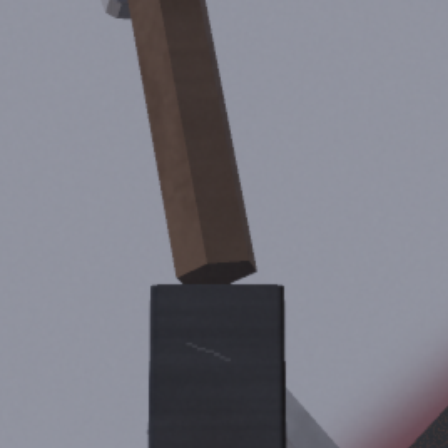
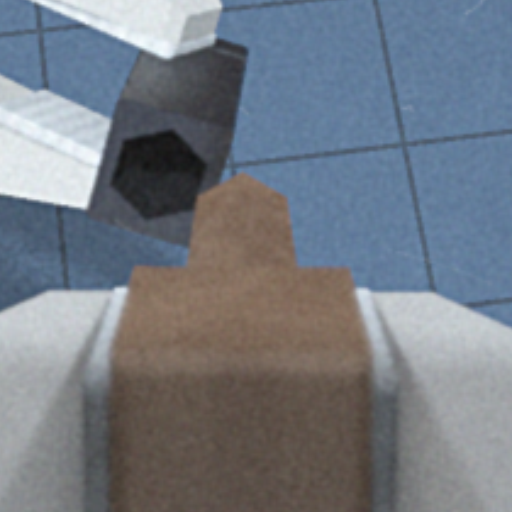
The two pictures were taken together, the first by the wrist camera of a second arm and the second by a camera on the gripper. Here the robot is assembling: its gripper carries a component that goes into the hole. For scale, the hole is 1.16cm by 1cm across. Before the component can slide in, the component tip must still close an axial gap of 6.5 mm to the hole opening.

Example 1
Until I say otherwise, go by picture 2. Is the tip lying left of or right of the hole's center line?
right
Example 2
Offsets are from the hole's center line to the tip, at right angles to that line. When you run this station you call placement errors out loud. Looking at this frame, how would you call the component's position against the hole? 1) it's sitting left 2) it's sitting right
2
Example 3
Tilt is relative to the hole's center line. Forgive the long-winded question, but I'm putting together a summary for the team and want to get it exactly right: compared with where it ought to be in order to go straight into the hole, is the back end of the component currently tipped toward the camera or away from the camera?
Toward
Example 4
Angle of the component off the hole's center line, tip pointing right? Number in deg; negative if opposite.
-0.7
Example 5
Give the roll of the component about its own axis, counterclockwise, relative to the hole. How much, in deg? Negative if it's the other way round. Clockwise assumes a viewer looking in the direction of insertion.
16.6
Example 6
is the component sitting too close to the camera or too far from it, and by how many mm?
too far from the camera, 0.9 mm
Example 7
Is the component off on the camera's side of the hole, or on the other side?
the other side
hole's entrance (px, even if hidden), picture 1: (217, 301)
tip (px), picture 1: (217, 274)
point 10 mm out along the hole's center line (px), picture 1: (217, 221)
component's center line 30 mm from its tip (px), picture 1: (179, 67)
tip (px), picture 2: (242, 222)
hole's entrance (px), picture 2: (158, 175)
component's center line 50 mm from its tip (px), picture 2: (241, 363)
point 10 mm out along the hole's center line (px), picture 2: (149, 207)
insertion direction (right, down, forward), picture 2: [0.03, -0.35, 0.93]
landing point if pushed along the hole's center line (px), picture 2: (245, 200)
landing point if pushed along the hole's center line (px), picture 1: (217, 322)
